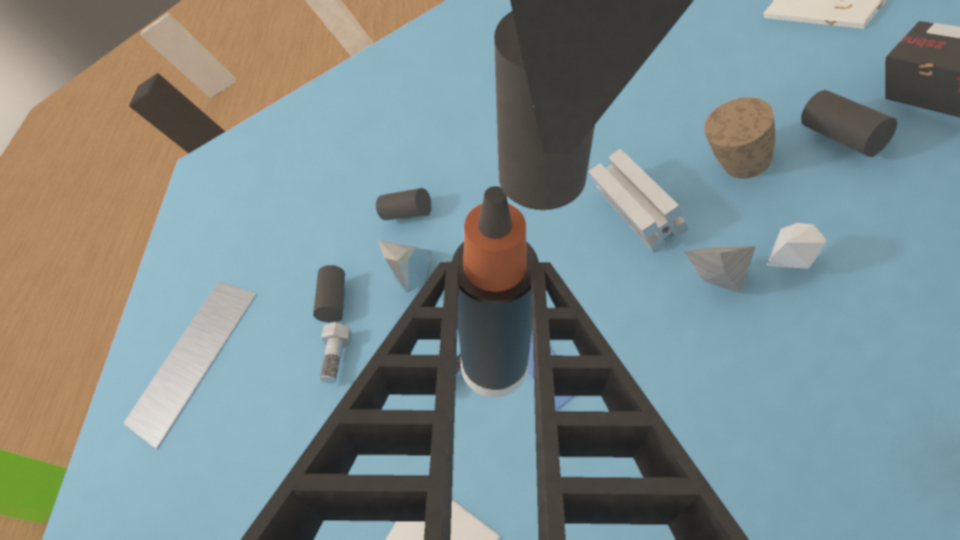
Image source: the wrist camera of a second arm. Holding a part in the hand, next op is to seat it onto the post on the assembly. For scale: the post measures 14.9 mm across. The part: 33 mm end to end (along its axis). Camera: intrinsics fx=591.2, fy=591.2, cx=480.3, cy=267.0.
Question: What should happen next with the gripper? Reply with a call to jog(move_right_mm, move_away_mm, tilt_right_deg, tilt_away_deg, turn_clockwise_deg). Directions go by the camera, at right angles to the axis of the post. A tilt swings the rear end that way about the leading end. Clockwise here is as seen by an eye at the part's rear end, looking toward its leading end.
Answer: jog(-9.3, -4.9, 2, 1, 0)
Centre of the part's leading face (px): (542, 176)
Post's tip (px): (495, 194)
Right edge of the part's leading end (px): (586, 177)
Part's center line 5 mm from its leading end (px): (543, 159)
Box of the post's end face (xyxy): [484, 185, 506, 203]
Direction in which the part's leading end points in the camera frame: [0.05, 0.53, 0.84]
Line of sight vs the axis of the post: 40°
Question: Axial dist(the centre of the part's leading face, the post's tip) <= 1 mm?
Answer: Yes
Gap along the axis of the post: 0.4 mm
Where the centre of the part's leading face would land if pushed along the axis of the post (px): (542, 177)
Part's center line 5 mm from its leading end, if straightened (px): (543, 159)
